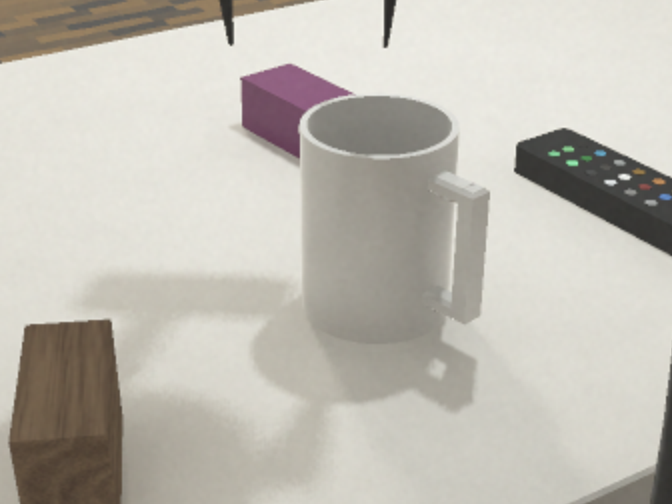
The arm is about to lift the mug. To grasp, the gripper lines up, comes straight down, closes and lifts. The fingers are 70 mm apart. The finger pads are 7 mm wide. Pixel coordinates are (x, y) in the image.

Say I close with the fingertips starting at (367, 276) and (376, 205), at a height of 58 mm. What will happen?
It's held firmly, and lifts cleanly.
